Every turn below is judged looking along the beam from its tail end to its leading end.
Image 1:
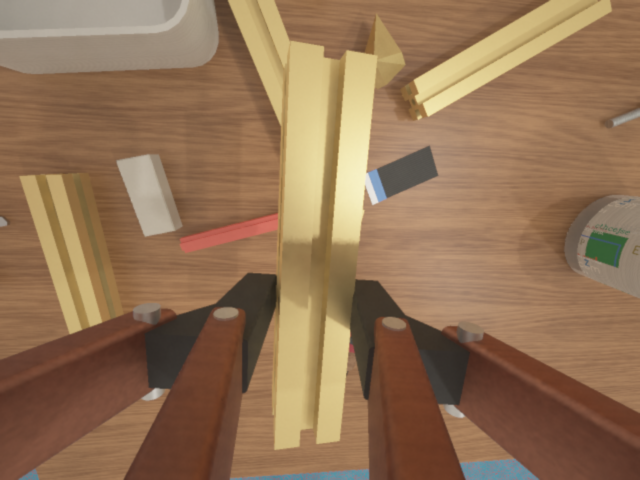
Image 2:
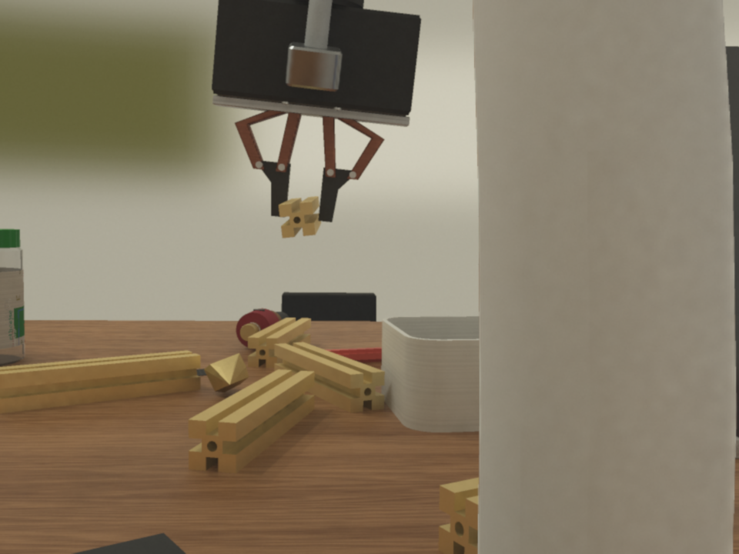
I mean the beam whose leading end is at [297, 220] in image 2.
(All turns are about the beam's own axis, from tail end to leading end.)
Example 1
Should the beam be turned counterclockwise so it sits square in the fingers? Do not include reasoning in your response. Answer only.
Yes
